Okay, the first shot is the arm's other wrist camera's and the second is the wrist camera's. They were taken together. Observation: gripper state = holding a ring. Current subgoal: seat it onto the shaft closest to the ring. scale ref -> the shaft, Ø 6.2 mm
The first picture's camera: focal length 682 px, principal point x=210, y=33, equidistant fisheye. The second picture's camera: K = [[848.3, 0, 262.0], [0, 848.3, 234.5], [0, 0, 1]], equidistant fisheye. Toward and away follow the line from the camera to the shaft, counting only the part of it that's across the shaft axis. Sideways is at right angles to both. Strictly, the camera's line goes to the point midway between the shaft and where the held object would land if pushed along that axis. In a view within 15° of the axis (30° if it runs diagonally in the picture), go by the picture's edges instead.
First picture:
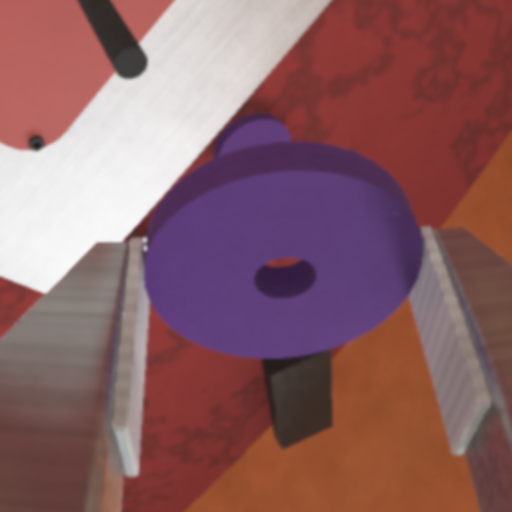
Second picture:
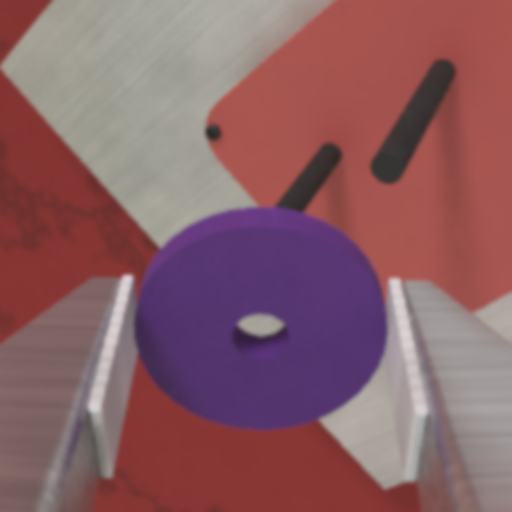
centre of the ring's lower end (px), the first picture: x=281, y=246
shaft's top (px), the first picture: x=131, y=63
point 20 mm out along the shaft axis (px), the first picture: x=167, y=123
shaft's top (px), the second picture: x=386, y=168
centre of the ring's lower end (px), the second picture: x=261, y=313
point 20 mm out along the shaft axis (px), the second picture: x=355, y=222
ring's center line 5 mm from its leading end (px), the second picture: x=260, y=336
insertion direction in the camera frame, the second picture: [0.37, -0.49, 0.79]
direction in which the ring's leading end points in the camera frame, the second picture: [0.01, -0.51, 0.86]
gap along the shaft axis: 49.1 mm
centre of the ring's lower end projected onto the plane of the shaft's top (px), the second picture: x=363, y=158
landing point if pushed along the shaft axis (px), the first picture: x=156, y=64
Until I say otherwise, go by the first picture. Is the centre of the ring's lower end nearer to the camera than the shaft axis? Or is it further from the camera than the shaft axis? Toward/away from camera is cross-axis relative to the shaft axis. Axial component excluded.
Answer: further
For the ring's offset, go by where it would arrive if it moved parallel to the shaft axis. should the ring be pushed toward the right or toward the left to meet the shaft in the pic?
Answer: toward the left
